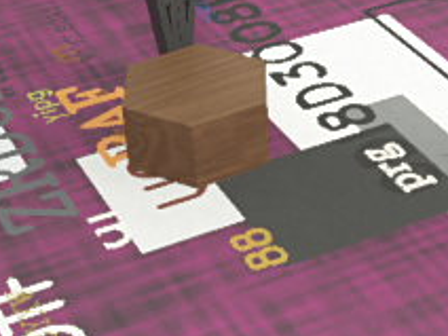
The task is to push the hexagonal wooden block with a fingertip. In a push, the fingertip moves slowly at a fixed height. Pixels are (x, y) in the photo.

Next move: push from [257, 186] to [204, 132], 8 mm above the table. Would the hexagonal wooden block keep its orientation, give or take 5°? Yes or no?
Yes
